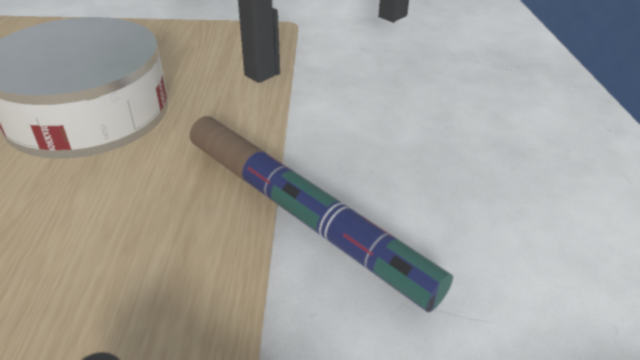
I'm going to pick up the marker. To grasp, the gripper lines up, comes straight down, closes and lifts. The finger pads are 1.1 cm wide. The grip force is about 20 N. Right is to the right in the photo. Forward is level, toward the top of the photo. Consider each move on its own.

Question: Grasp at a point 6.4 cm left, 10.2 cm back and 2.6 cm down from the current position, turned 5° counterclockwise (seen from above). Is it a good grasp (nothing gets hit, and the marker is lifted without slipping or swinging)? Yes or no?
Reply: No

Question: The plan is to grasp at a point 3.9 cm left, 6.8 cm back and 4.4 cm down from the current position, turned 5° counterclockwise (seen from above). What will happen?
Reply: A finger hits the table on the way in.

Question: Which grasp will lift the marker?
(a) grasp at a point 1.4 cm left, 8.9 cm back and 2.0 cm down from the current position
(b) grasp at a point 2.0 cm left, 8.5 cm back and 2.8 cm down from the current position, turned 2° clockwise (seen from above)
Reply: (b)
